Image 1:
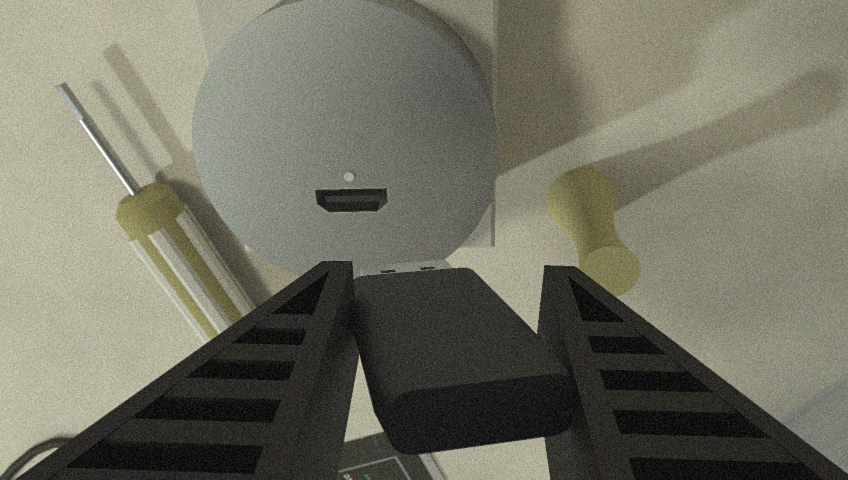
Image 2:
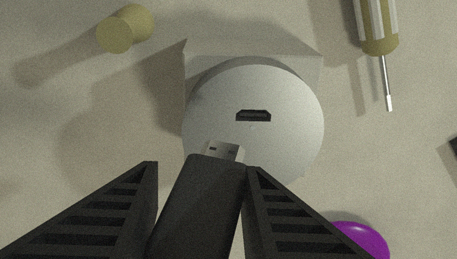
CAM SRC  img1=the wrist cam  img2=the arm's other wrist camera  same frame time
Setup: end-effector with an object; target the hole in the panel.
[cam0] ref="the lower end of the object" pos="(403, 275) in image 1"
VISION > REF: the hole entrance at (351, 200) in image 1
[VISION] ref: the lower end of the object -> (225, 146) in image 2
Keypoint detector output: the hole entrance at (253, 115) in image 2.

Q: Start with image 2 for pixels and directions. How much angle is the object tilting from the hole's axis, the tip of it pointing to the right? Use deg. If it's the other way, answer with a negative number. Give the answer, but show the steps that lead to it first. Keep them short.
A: Tip at (225, 146)
30 mm back along its center line: (198, 220)
If it were straight, that would be at (228, 201)
The difference has a component of 35.1 px to the left
At about 3.86 px/mm, that's 35.1 / 3.86 = 9.1 mm
Its tail end leans asin(9.1 / 30) = 18° that way, so its tip points to the right
So: 18

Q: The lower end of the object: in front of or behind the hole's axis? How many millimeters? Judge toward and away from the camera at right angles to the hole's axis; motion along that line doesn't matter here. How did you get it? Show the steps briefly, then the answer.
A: Image 2: tip at (225, 146), hole at (253, 115)
Image 1: tip at (403, 275), hole at (351, 200)
Let g be the gap along the axis, d the offset away from image 2's camera, and s the offset to the right in image 2
s ≈ -12.3 mm
In image 2 it looks 7.3 mm out along the axis: 0.38 g + 0.92 d + 0.11 s = 7.3
In image 1 it looks 9.1 mm out along the axis: 0.46 g - 0.73 d + 0.5 s = 9.1
Solving: g = 29.0 mm, d = -2.6 mm
So: in front, 2.6 mm

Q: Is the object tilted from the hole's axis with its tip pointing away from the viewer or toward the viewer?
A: toward
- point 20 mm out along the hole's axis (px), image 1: (335, 250)
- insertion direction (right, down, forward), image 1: [0.04, -0.49, 0.87]
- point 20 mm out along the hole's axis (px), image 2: (259, 136)
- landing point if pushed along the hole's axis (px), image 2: (222, 115)
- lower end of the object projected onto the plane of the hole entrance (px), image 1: (413, 198)

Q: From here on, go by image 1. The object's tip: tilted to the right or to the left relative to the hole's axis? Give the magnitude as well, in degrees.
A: left, 10°

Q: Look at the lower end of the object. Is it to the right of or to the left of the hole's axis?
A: right

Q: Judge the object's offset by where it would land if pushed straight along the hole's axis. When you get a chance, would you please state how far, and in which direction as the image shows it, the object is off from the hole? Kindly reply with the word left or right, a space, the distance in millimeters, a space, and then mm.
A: right 12.1 mm
